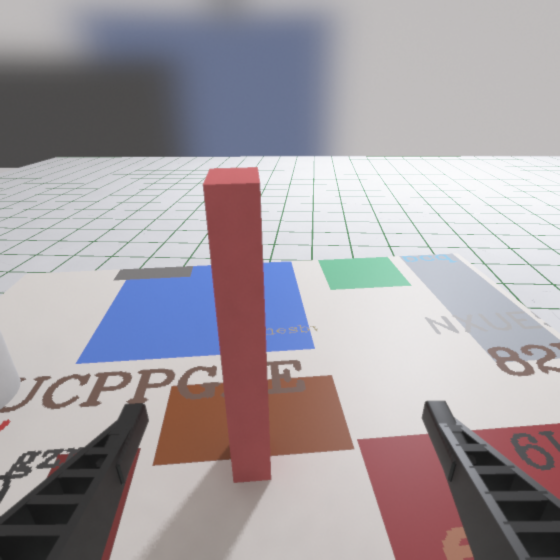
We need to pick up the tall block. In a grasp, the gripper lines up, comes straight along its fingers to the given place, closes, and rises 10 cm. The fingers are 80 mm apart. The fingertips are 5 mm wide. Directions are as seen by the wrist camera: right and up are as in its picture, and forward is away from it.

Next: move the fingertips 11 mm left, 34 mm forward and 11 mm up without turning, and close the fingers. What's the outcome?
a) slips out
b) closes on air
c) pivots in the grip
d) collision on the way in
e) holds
e

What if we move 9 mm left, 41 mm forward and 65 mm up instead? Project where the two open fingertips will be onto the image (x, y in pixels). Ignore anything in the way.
[159, 213] and [360, 210]

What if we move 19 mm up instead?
[147, 348] and [422, 345]

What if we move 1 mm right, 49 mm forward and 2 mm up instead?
[191, 367] and [382, 365]

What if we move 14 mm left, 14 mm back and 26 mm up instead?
[74, 328] and [386, 324]

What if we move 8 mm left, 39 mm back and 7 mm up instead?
[38, 446] and [456, 442]

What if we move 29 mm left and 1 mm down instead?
[48, 413] and [322, 411]
